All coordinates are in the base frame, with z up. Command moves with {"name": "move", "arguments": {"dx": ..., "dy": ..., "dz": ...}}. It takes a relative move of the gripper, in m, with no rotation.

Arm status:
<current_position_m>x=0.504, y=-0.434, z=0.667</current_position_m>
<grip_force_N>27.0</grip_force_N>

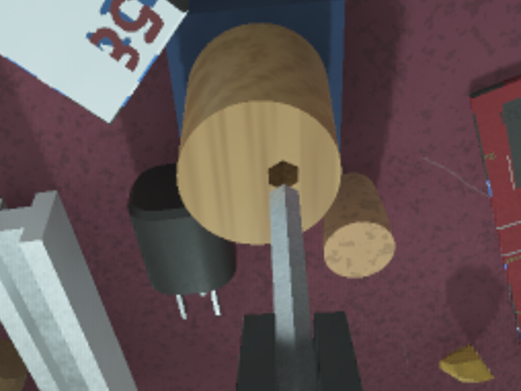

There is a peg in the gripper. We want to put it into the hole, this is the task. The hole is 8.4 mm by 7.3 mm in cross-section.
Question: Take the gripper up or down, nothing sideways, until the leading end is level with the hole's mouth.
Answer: {"name": "move", "arguments": {"dx": 0.000, "dy": 0.000, "dz": -0.019}}
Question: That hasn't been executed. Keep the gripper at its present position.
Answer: {"name": "move", "arguments": {"dx": 0.000, "dy": 0.000, "dz": 0.000}}
